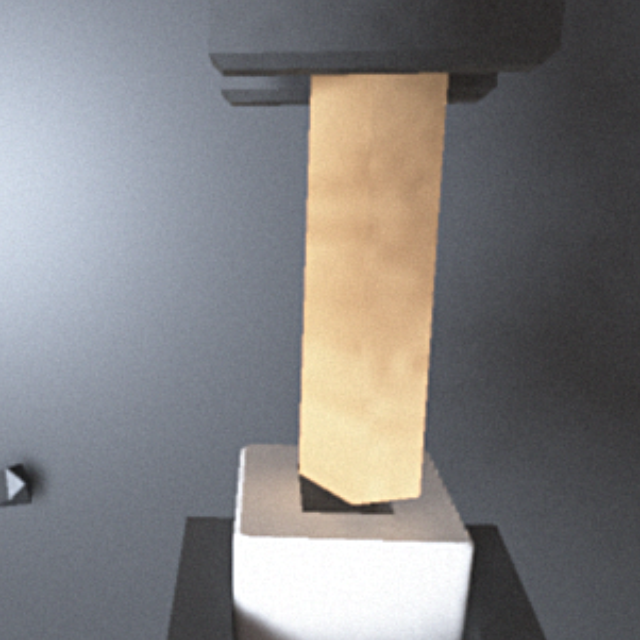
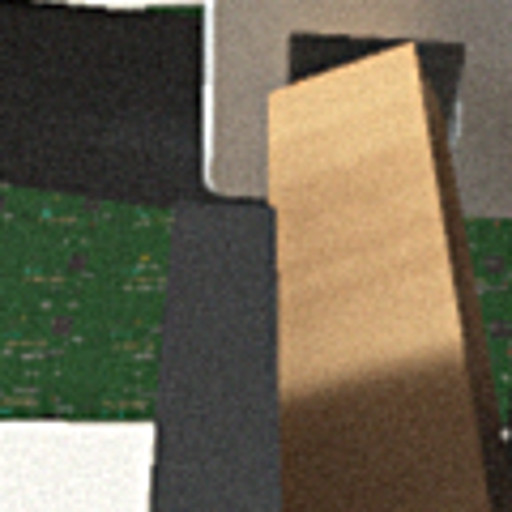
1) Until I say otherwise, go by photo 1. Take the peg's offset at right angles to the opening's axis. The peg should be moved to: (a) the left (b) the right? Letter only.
a

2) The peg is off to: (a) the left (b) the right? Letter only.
b

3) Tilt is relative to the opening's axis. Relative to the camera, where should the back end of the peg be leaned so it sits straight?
Toward the camera

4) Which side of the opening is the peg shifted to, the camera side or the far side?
The camera side, 0.9 mm.

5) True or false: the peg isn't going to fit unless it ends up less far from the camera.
False

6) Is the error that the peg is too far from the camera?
No
